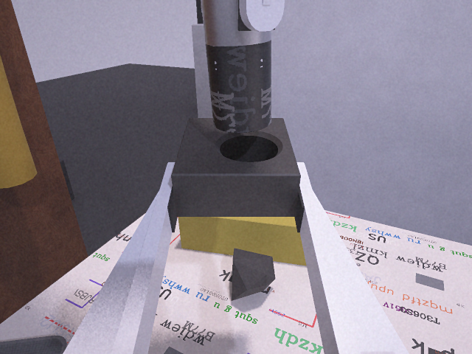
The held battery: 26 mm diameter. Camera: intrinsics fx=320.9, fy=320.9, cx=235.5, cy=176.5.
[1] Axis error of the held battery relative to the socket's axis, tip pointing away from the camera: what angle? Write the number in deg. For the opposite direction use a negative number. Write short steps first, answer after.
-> Tip at [242, 122]
30 mm back along its center line: [238, 51]
If it were straight, that would be at [243, 51]
The difference has a component of 0.9 px away from the camera
At about 0.58 px/mm, that's 0.9 / 0.58 = 1.6 mm
Its tail end leans asin(1.6 / 30) = 3° that way, so its tip points towards the camera
So: -3
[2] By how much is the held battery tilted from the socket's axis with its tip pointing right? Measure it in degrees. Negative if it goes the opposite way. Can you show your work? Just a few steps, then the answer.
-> Tip at [242, 122]
30 mm back along its center line: [238, 51]
If it were straight, that would be at [243, 51]
The difference has a component of 4.5 px left
At about 2.52 px/mm, that's 4.5 / 2.52 = 1.8 mm
Its tail end leans asin(1.8 / 30) = 3° that way, so its tip points right
So: +3
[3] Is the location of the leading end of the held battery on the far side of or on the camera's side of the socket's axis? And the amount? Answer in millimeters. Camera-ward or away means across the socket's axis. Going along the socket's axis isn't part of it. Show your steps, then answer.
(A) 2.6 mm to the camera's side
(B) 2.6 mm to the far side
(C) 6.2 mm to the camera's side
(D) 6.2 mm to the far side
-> Tip at [242, 122], socket at [249, 144]
Gap along the axis ≈ 9.9 mm
Pushed straight in, it lands at [242, 141]
Its miss has a component of 2.7 px away from the camera
Scale that way ≈ 1.02 px/mm
Offset = 2.7 / 1.02 = 2.6 mm
So: B
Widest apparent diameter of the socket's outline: 59 px
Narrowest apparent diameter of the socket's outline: 28 px
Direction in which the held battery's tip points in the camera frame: [0.06, 0.86, 0.51]
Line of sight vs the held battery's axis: 69°
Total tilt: 5°
